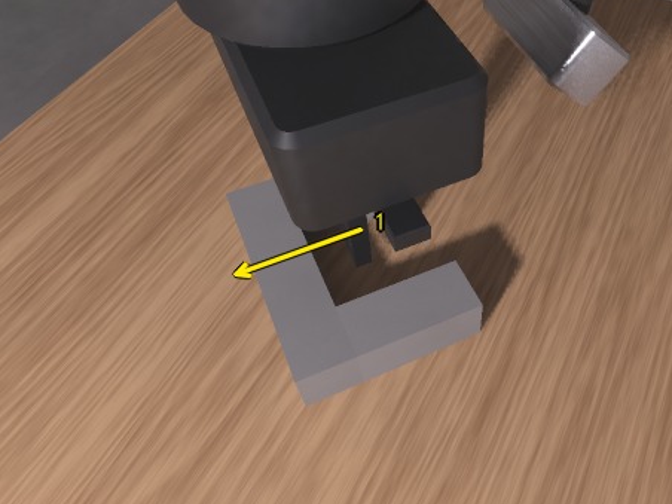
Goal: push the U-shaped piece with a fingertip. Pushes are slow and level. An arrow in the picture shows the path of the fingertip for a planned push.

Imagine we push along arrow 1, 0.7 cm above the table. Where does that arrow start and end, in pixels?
From [360, 229] to [236, 274]

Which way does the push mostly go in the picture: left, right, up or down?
left

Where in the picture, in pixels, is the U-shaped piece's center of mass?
[334, 266]

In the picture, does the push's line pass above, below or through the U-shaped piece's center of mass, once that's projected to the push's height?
Above it

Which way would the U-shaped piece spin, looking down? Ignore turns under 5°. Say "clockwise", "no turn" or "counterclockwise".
counterclockwise
